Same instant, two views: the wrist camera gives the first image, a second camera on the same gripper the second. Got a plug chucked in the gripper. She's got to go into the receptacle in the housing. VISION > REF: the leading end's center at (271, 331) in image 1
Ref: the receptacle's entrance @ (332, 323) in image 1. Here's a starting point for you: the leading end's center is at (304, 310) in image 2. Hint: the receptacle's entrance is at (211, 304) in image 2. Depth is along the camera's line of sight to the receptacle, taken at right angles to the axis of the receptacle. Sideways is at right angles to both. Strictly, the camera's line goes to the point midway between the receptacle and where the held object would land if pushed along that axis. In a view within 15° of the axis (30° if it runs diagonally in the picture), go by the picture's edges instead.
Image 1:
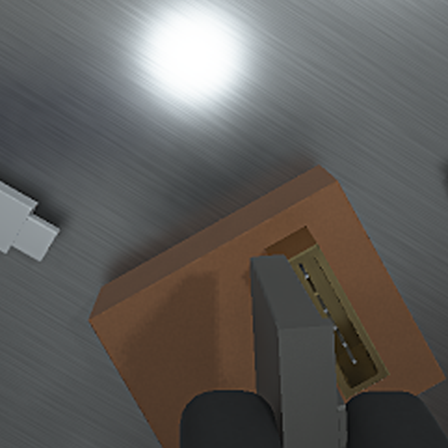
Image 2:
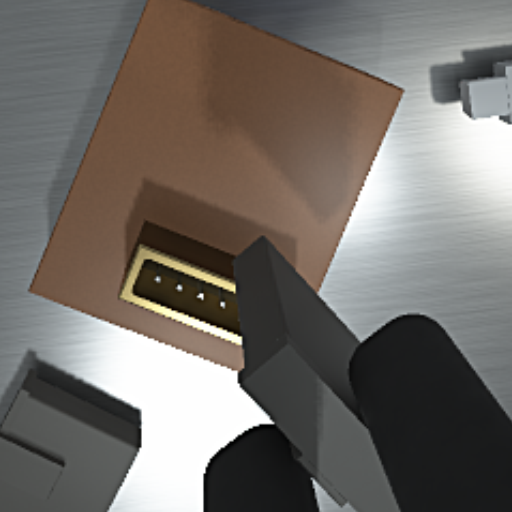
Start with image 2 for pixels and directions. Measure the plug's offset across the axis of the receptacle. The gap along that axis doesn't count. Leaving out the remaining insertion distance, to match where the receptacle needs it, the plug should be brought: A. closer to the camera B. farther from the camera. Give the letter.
B

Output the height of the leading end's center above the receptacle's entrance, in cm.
1.2

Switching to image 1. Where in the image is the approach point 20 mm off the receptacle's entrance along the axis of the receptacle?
(363, 381)

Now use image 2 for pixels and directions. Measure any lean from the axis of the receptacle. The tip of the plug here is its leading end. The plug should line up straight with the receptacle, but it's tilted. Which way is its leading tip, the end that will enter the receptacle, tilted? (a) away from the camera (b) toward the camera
b

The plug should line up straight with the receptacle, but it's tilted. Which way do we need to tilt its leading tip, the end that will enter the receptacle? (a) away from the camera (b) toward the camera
a

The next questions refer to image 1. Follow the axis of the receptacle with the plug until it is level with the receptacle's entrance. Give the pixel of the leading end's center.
(262, 300)

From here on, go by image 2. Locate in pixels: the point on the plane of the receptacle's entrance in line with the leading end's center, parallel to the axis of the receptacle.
(292, 274)

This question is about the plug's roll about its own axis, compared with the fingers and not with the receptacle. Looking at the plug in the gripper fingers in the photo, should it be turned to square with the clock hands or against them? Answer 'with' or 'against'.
with

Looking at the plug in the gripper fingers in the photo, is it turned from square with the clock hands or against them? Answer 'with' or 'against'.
against

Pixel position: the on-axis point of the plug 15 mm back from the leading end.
(323, 372)

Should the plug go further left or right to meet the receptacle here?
left

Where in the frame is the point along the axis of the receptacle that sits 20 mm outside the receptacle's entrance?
(215, 373)

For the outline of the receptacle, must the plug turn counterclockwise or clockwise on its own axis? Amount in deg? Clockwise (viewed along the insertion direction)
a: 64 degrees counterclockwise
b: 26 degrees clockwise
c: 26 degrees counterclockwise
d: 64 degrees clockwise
c

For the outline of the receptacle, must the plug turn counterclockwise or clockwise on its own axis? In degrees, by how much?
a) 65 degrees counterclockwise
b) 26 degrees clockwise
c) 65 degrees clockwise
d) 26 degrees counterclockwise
d

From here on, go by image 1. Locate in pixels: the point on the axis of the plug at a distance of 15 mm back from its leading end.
(288, 378)

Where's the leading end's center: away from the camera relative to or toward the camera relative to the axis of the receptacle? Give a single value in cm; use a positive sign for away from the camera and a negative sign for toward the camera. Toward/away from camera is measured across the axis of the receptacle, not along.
-1.0

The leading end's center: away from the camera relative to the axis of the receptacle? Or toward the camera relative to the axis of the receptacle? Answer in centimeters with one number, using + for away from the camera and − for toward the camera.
-1.0
